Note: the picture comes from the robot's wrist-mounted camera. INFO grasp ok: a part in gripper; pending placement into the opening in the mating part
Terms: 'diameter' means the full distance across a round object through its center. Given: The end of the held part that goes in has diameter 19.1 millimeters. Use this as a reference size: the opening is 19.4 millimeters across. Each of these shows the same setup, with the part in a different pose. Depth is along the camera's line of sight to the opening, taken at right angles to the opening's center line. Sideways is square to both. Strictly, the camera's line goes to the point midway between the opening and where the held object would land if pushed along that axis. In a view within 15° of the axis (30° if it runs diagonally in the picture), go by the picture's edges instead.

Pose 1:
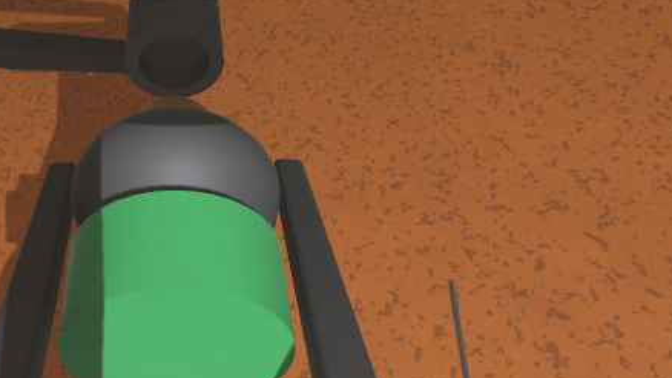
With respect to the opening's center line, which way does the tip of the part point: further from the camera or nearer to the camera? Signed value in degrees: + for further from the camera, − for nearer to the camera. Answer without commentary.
0
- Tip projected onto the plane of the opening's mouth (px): (174, 62)

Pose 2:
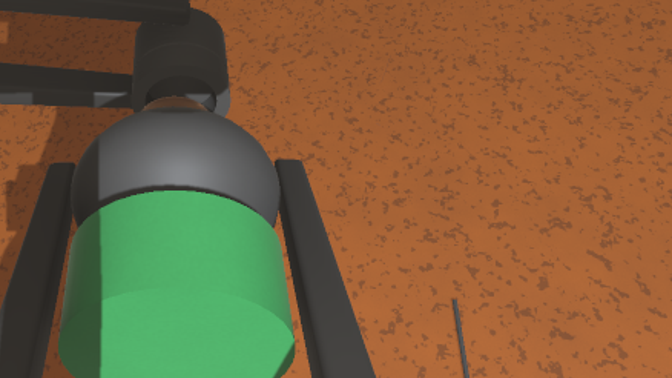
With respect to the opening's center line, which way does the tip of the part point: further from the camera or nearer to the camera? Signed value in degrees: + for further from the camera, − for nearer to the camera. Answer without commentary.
0
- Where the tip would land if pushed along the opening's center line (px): (174, 79)

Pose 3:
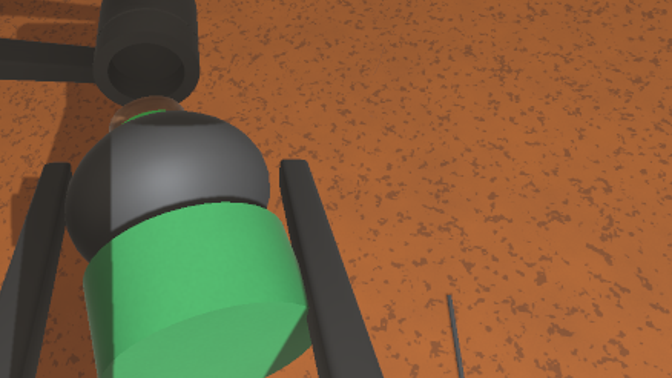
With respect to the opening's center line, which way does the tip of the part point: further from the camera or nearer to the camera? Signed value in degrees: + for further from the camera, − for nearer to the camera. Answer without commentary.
-6
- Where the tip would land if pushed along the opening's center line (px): (147, 90)

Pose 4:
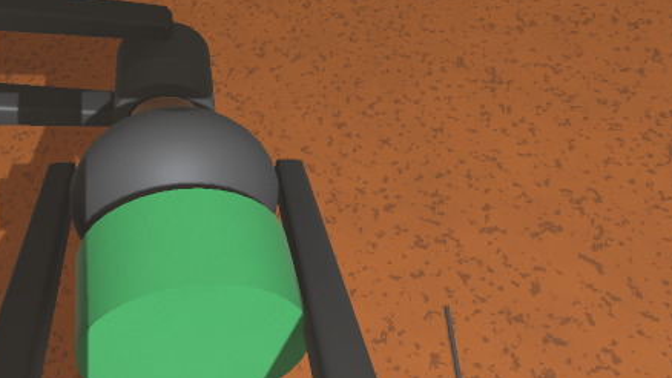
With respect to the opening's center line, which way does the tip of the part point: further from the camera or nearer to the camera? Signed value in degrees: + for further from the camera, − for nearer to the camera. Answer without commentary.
0
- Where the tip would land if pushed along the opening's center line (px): (164, 101)

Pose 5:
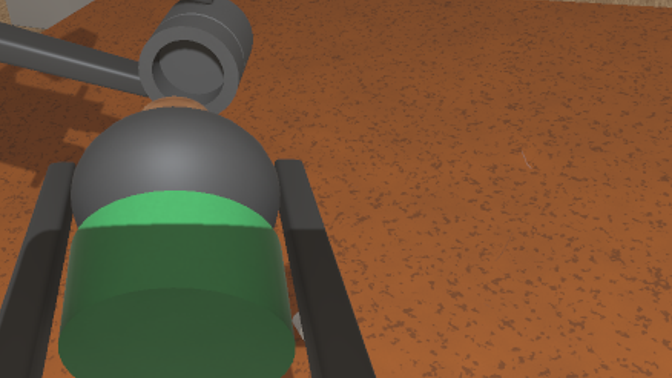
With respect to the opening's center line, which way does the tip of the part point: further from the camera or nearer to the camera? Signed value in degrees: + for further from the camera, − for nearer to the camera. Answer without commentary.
-9
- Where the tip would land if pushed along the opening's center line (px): (188, 95)

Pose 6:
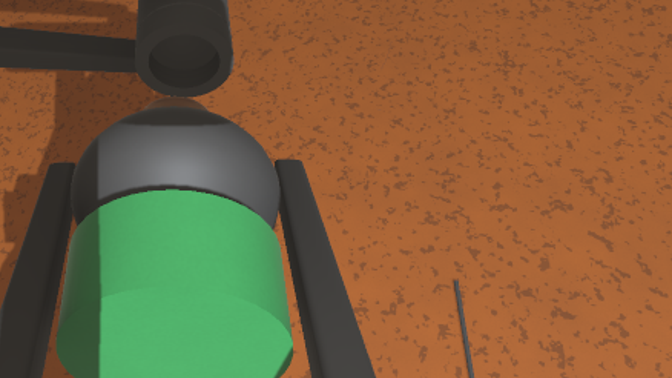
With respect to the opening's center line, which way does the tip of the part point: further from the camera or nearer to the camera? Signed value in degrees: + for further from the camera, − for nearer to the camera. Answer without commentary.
0
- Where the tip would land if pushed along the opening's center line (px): (175, 62)

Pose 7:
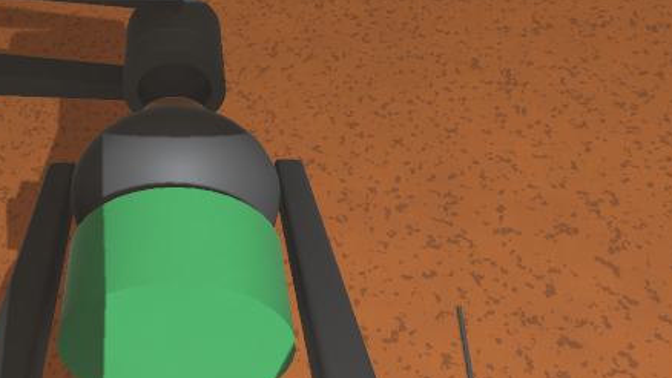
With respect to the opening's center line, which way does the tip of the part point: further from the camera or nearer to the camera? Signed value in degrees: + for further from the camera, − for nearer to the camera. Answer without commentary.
0
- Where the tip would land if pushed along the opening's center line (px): (174, 91)

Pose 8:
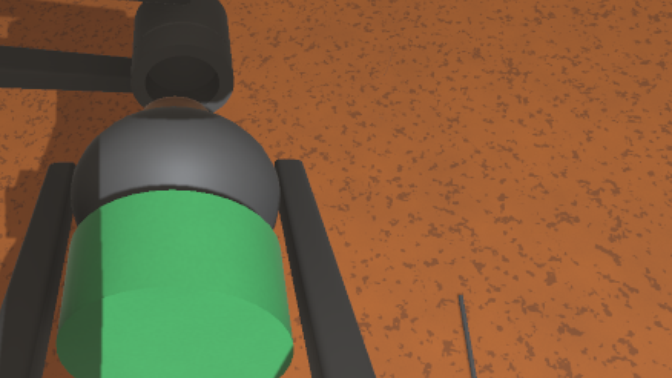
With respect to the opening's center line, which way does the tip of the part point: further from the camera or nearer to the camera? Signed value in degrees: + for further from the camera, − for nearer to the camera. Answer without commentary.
0
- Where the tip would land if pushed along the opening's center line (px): (175, 85)
